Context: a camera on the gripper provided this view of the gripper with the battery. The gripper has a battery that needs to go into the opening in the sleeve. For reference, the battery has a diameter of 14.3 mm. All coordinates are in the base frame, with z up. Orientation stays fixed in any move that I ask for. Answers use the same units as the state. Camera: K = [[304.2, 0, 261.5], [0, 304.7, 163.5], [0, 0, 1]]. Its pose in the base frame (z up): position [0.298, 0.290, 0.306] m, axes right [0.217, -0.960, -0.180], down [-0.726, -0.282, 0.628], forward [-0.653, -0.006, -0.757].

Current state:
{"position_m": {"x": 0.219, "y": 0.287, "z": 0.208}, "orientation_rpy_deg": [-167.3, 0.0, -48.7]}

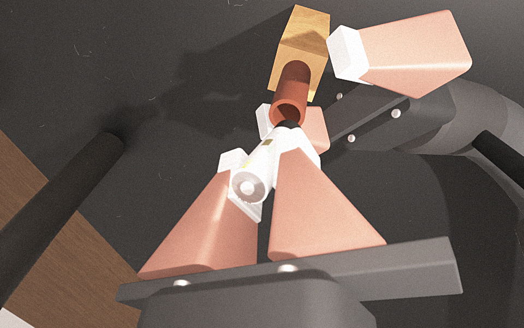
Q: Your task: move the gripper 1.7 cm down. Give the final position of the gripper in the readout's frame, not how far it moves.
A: {"x": 0.219, "y": 0.287, "z": 0.191}
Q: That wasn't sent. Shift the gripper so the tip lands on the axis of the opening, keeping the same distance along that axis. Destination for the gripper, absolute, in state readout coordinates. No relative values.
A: {"x": 0.216, "y": 0.290, "z": 0.208}
